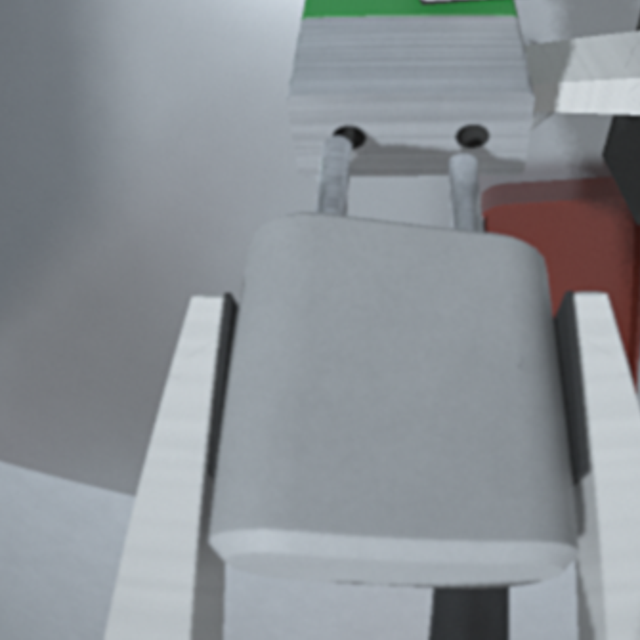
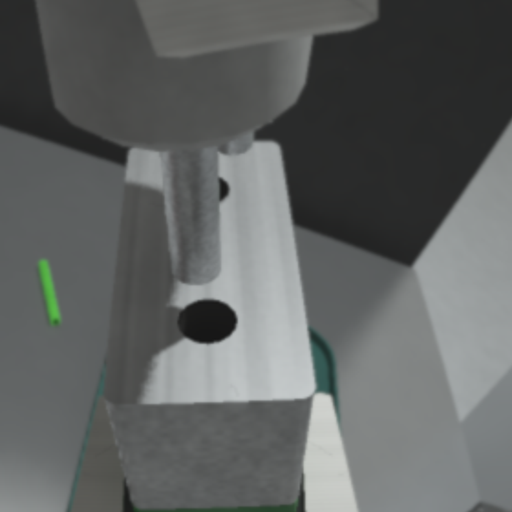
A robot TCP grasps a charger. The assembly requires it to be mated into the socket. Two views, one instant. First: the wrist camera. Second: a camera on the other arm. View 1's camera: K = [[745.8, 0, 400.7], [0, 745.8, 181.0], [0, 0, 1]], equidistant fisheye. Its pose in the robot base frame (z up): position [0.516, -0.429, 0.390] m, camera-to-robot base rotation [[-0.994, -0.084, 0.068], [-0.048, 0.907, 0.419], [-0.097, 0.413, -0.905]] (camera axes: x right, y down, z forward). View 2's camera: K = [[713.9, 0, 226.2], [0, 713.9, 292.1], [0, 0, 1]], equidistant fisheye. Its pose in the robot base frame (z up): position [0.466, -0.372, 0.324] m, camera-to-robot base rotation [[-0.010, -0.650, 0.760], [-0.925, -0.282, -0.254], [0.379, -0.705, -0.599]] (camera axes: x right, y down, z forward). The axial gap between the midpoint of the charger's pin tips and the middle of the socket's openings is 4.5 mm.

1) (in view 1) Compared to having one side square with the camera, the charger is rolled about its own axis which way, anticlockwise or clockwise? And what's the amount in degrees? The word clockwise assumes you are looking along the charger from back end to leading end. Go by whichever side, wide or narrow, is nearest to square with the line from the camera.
10° clockwise
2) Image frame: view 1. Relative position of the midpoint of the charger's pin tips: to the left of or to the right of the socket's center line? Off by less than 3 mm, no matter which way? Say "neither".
neither
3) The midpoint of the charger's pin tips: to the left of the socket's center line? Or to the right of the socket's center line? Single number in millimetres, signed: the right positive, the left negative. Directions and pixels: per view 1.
-1.6
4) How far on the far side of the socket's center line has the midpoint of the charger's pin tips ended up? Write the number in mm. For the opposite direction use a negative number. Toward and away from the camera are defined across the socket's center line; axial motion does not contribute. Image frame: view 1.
-1.1
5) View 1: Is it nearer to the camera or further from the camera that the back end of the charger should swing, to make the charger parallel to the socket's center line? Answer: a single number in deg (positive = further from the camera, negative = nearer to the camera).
0
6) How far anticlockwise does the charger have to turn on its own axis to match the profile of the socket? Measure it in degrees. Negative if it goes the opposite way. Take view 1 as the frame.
12
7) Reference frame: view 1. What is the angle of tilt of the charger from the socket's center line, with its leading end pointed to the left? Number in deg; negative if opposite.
0
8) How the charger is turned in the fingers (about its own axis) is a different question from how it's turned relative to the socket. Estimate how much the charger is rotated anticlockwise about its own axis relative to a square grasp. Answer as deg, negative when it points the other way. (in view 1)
-12
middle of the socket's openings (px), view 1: [410, 137]
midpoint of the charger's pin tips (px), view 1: [400, 152]
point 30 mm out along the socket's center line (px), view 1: [412, 301]
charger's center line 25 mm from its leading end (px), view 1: [399, 294]
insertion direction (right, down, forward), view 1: [0.00, -0.74, 0.67]
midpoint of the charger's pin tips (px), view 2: [216, 202]
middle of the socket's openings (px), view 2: [206, 248]
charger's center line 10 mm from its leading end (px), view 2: [213, 115]
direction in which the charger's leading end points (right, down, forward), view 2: [0.02, 0.69, 0.73]
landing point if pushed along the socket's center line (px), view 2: [217, 237]
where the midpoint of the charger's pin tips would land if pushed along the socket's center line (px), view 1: [400, 131]
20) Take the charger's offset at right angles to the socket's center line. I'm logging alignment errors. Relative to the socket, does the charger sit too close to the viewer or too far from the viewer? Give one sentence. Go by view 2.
It sits too far from the viewer.
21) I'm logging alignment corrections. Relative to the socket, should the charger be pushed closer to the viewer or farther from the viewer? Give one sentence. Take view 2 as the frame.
It should be pushed closer to the viewer.
